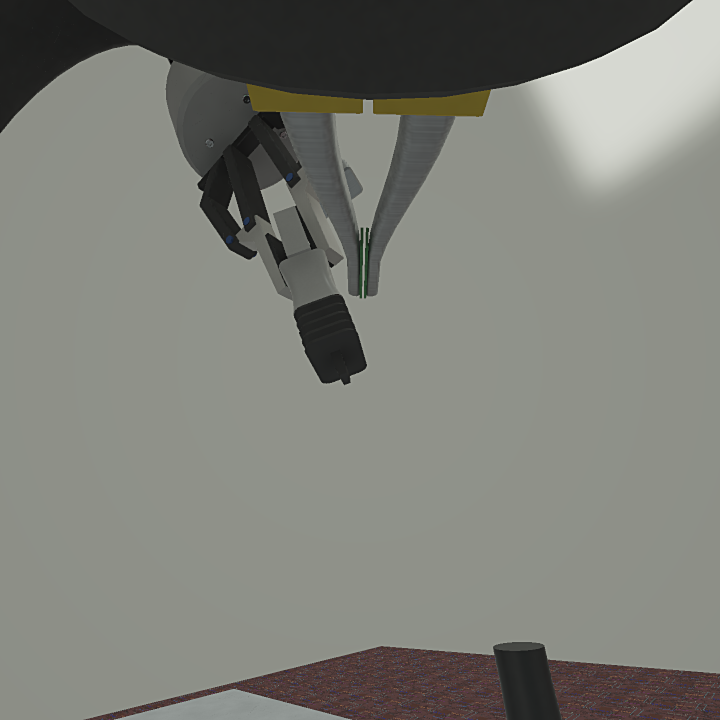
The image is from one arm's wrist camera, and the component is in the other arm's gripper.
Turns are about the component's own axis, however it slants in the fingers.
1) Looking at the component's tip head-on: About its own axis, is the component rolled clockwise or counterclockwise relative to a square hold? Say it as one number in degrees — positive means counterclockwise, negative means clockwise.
-27
